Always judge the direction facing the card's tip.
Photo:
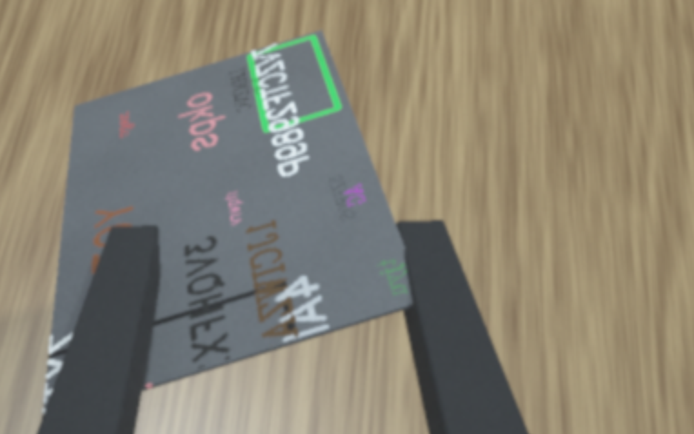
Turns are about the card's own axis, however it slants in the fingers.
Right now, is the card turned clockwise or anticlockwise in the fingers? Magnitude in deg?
clockwise, 15 deg
